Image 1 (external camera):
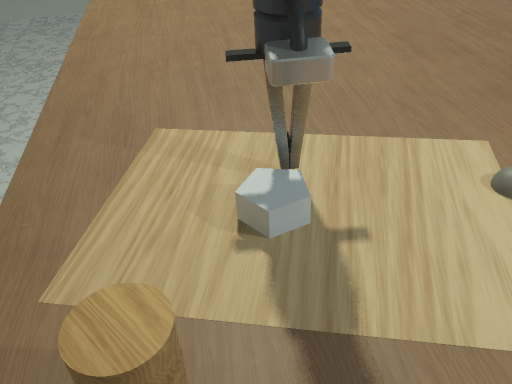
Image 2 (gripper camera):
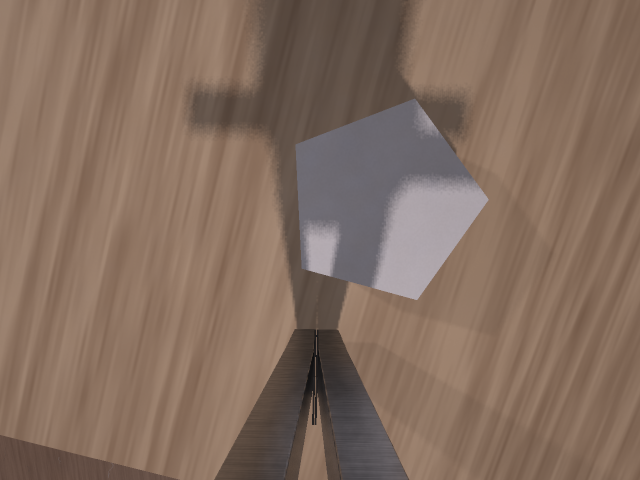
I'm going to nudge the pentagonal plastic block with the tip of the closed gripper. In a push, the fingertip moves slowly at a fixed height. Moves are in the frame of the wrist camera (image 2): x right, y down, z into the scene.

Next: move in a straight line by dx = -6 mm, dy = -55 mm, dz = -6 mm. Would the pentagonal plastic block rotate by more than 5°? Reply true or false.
true

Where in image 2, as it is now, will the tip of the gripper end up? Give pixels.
(302, 221)

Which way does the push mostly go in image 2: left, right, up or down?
up

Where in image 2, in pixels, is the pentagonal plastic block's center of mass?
(375, 204)

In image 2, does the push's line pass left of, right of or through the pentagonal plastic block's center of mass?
Left of it

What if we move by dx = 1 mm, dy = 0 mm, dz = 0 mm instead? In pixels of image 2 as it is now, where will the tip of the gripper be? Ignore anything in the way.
(319, 347)
